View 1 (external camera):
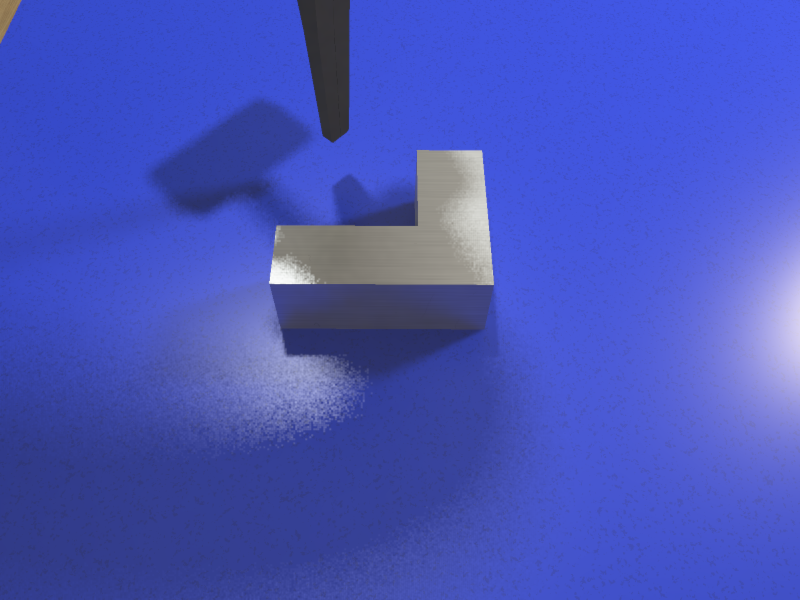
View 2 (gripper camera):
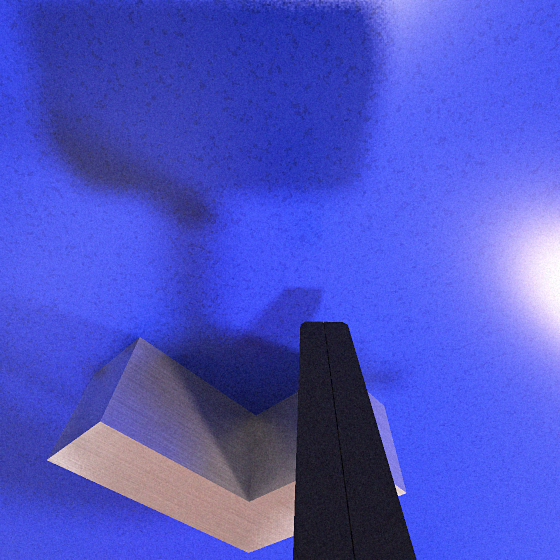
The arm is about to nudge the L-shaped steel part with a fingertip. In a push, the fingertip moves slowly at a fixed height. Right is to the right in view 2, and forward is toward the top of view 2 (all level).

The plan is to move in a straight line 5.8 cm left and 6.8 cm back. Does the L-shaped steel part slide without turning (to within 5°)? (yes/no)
no

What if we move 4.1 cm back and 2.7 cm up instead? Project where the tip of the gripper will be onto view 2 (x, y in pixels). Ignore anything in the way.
(321, 538)

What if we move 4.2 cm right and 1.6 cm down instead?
(476, 289)

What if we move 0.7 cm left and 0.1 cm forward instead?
(294, 324)

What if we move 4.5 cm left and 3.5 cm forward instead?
(85, 178)

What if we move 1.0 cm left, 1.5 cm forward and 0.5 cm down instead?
(280, 261)
